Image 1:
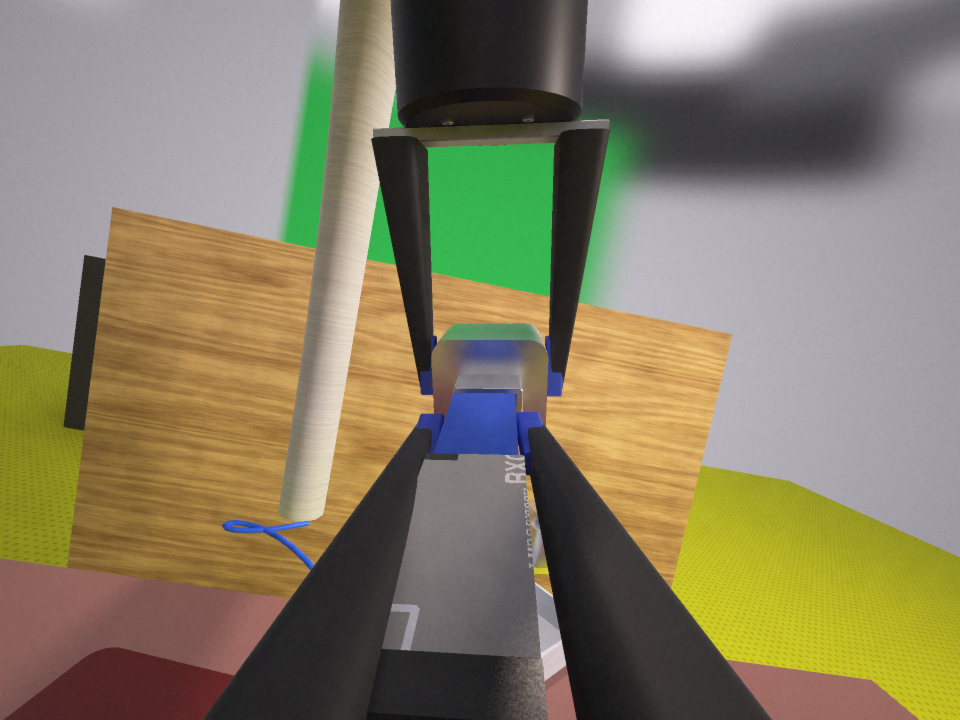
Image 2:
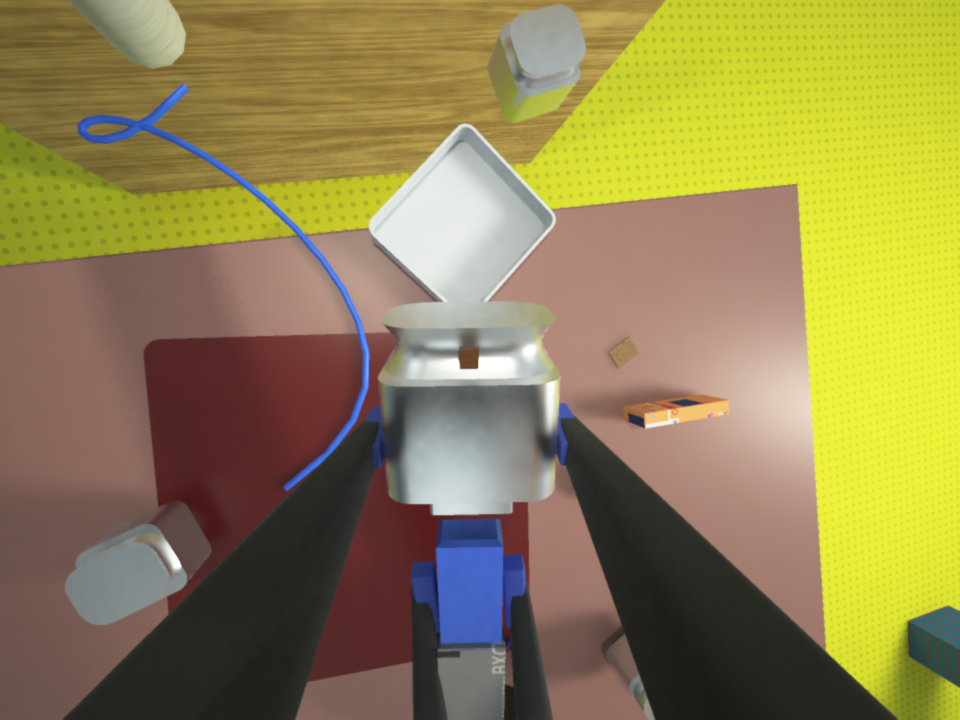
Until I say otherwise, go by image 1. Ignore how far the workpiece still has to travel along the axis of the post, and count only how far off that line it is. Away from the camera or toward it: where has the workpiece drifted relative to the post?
Away from it
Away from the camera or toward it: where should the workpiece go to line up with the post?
Toward it
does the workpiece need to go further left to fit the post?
yes
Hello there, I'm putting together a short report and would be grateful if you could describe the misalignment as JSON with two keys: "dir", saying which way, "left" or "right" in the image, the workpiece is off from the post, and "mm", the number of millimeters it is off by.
{"dir": "right", "mm": 2}
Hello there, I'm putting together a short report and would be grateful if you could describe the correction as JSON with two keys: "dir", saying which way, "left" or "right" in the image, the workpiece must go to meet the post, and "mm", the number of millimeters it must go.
{"dir": "left", "mm": 2}
